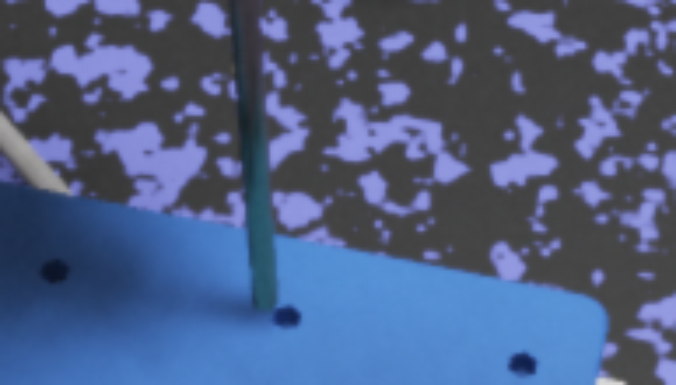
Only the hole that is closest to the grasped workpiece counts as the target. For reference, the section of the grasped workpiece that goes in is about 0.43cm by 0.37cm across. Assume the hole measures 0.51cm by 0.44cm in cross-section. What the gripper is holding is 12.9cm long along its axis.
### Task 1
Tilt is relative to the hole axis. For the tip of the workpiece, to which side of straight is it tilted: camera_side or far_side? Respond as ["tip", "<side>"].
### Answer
["tip", "camera_side"]
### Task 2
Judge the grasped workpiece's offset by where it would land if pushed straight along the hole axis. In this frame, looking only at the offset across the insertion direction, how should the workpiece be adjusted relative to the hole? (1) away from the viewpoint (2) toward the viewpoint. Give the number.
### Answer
2
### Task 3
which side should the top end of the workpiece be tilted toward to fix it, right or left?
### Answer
right
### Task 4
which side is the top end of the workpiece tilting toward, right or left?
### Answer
left
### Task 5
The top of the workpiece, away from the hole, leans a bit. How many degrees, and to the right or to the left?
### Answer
2° to the left
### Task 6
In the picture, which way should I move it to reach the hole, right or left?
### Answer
right
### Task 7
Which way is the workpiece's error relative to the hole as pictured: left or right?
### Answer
Left
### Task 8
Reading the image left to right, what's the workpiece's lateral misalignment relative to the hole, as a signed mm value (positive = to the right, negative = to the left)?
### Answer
-3.3 mm
